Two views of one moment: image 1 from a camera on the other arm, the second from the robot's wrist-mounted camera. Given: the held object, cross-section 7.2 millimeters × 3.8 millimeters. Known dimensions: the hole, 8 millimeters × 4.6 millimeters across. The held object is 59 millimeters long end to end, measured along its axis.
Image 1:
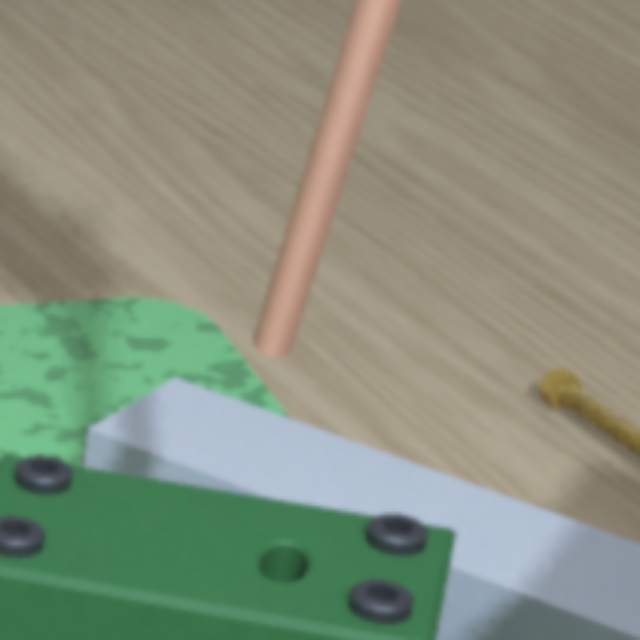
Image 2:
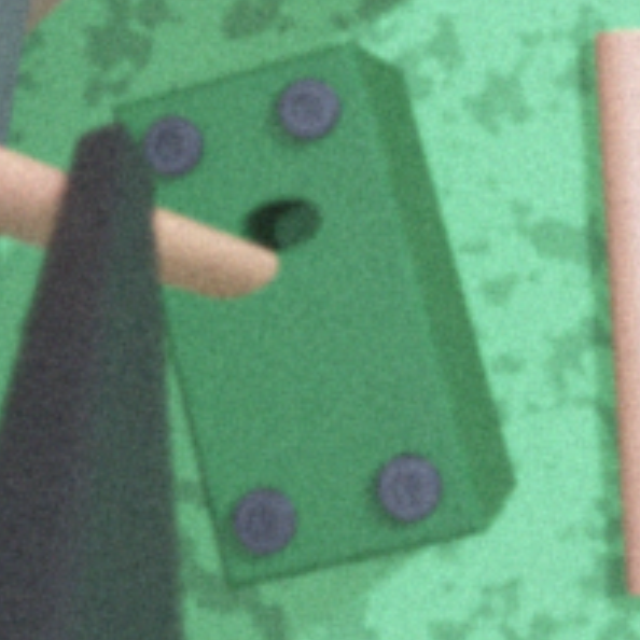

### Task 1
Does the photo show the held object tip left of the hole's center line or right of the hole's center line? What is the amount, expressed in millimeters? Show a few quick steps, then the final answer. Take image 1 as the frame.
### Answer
Tip at [272, 342], hole at [283, 561]
Gap along the axis ≈ 23.7 mm
Pushed straight in, it lands at [241, 554]
Its miss has a component of 43.0 px left
Scale that way ≈ 10.44 px/mm
Offset = 43.0 / 10.44 = 4.1 mm
Answer: left, 4.1 mm

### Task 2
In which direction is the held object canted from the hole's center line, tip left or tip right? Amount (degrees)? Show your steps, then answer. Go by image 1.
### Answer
Tip at [272, 342]
30 mm back along its center line: [363, 47]
If it were straight, that would be at [316, 44]
The difference has a component of 46.5 px right
At about 11.52 px/mm, that's 46.5 / 11.52 = 4.0 mm
Its tail end leans asin(4.0 / 30) = 8° that way, so its tip points left
Answer: left, 8 degrees

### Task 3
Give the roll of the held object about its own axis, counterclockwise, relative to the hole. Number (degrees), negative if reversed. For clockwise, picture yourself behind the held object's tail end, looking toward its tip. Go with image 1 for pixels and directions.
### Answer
2
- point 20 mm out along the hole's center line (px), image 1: [312, 382]
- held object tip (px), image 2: [236, 273]
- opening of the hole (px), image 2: [277, 225]
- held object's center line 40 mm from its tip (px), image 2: [56, 213]
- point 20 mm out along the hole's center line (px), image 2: [232, 225]
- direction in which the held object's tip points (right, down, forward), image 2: [0.34, 0.29, 0.90]
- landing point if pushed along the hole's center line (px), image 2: [290, 268]

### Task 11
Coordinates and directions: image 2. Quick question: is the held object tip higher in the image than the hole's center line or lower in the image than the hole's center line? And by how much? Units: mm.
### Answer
lower, 4.0 mm

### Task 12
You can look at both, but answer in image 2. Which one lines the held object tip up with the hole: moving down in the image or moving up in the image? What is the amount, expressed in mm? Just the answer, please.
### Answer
up, 4.0 mm

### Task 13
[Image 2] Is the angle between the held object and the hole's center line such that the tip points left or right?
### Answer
right

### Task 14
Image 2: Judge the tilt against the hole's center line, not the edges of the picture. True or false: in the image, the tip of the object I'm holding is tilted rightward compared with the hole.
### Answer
True
